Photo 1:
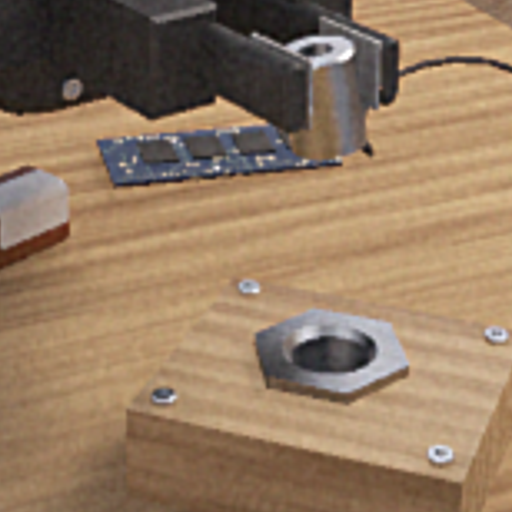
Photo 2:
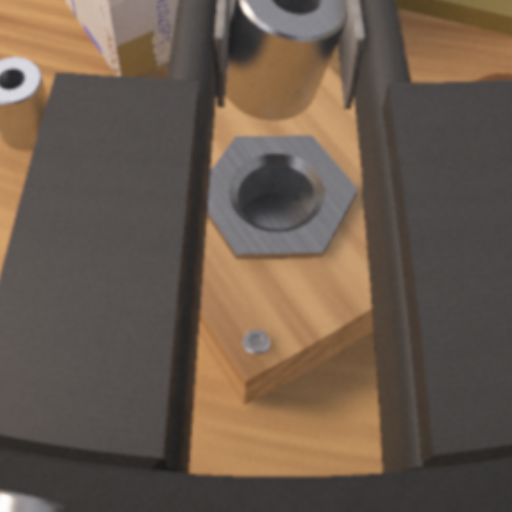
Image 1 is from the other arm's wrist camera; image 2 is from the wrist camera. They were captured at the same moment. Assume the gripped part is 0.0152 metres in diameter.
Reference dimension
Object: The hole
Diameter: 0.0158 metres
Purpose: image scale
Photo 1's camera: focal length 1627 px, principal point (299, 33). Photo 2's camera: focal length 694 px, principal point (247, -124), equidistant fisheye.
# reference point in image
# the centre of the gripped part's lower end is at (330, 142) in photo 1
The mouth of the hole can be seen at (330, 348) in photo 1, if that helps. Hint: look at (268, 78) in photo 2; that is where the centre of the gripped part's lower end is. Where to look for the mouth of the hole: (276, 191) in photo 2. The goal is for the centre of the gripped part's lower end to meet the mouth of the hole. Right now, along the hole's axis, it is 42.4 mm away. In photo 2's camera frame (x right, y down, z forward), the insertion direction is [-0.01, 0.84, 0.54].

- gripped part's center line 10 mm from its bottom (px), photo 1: (322, 96)
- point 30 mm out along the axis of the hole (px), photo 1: (334, 214)
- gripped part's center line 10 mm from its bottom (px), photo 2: (281, 38)
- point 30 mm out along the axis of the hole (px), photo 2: (284, 101)
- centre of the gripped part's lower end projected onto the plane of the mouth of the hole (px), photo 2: (261, 214)
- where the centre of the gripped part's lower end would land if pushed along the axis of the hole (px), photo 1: (324, 332)
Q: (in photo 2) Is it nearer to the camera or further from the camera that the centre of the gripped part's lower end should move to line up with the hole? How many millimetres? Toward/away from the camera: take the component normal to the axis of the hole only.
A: 5.7 mm further
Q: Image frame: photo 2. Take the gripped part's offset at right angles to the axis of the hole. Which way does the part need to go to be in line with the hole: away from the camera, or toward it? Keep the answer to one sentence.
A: It needs to go away from the camera.
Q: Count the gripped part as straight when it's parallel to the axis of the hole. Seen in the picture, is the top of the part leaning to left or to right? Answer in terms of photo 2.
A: right
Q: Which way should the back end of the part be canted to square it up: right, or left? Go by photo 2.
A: It should be canted left.
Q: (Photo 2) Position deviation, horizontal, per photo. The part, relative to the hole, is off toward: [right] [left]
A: Left
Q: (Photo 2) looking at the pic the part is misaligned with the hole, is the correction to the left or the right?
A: to the right
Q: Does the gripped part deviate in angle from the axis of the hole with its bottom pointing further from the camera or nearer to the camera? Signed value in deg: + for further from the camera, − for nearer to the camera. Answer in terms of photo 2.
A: 5
